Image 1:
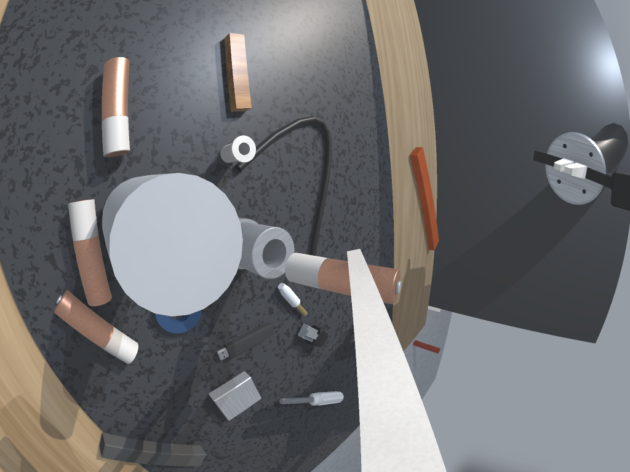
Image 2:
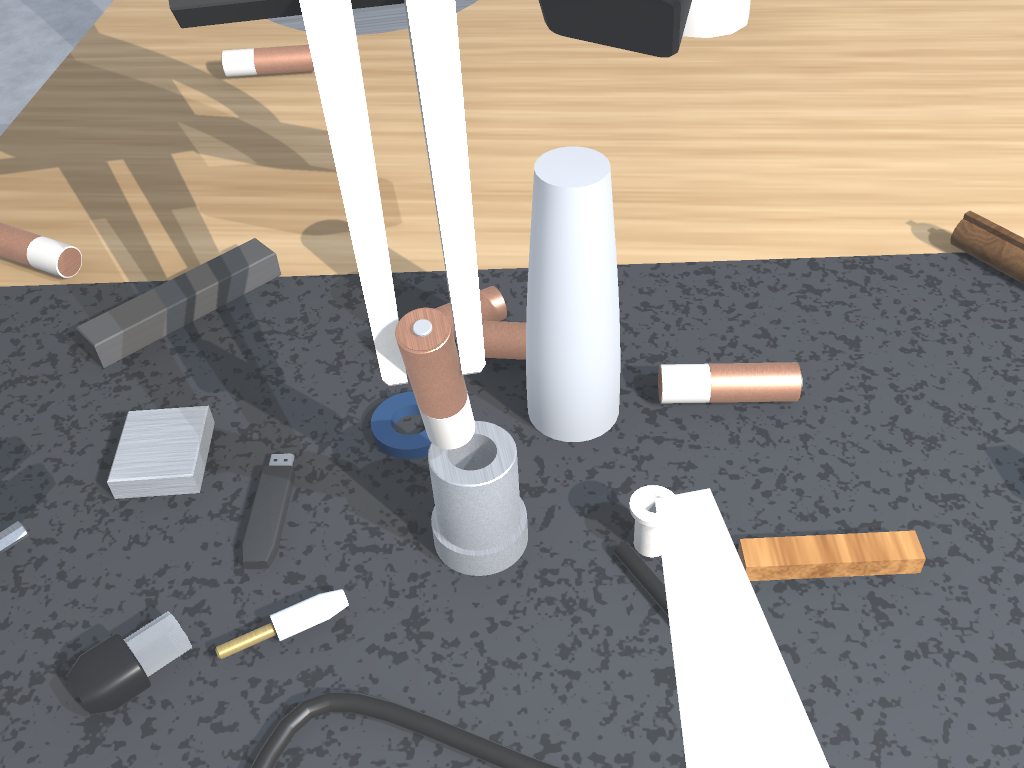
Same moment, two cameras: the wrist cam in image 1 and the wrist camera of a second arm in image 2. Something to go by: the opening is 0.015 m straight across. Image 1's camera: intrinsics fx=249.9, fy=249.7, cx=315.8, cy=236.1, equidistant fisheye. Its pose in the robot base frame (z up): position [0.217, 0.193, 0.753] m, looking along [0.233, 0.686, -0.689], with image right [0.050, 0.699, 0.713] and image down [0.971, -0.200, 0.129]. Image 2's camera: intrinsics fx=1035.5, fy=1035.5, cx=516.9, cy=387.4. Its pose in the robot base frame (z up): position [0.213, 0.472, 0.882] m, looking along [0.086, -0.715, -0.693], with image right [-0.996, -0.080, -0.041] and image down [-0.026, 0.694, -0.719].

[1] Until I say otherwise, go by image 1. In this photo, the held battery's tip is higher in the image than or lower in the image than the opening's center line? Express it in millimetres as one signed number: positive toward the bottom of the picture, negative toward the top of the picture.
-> 3.5
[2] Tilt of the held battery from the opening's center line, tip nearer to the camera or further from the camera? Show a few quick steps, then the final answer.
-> If it were straight, the held battery would be seen about 43° from end-on
It's seen about 56° from end-on
Its rear end leans 56 - 43 = 13° further from the camera, so its tip points nearer to the camera
So: Nearer
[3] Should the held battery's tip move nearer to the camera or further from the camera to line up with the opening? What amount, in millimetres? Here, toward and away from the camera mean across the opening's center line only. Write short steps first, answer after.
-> Image 1: tip at [293, 267], opening at [274, 253]
Image 2: tip at [451, 428], opening at [472, 451]
Let g be the gap along the axis, d the offset away from image 1's camera, and s the offset downward in image 1
s ≈ 3.5 mm
In image 1 it looks 10.5 mm out along the axis: 0.62 g + 0.79 d - 0.02 s = 10.5
In image 2 it looks 7.4 mm out along the axis: 0.68 g - 0.56 d + 0.47 s = 7.4
Solving: g = 11.8 mm, d = 4.1 mm
So: Nearer, 4.1 mm
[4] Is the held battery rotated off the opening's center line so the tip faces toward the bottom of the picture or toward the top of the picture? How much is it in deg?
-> Down, 5°
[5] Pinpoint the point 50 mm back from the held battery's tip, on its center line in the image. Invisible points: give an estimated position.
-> [396, 287]
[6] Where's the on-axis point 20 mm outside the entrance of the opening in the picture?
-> [301, 261]
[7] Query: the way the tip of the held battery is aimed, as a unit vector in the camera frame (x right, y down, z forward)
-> [-0.86, -0.11, 0.50]
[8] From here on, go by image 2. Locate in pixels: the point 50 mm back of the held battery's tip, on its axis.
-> [422, 329]
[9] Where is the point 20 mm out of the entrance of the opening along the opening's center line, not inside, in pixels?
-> [467, 404]
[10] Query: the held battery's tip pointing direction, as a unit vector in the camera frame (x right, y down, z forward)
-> [0.09, 0.53, 0.84]
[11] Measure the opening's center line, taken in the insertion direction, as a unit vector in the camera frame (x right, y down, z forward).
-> [0.04, 0.72, 0.69]
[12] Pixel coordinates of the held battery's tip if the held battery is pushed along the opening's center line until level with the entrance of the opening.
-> [454, 456]
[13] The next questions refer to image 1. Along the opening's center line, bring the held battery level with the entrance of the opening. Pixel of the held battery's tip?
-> [278, 262]
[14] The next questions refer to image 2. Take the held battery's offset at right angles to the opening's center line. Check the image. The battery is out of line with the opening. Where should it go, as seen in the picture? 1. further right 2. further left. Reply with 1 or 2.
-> 1
